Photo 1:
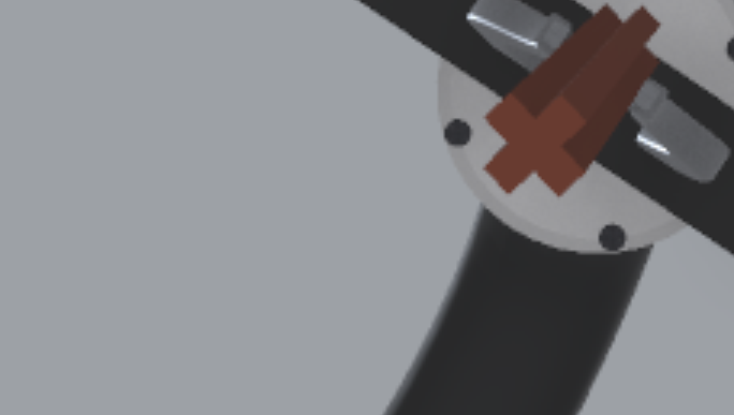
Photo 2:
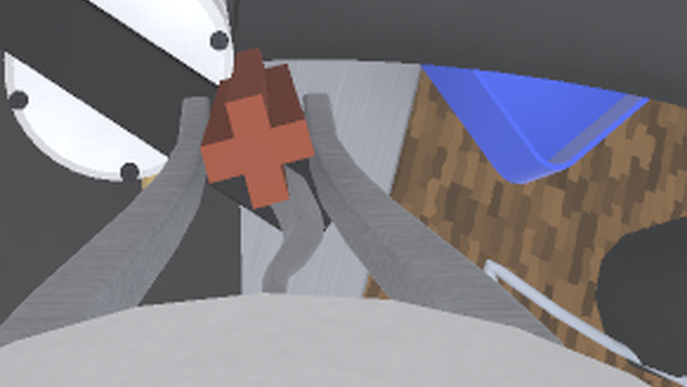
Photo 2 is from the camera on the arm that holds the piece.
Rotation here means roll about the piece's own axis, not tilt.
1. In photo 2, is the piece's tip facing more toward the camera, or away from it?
Away
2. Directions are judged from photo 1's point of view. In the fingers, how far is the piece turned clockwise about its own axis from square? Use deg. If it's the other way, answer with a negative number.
13
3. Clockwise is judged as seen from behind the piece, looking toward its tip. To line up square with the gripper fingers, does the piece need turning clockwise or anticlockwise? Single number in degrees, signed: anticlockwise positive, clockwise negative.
-13
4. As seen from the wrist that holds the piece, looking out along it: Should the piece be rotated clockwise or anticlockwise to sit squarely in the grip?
Clockwise
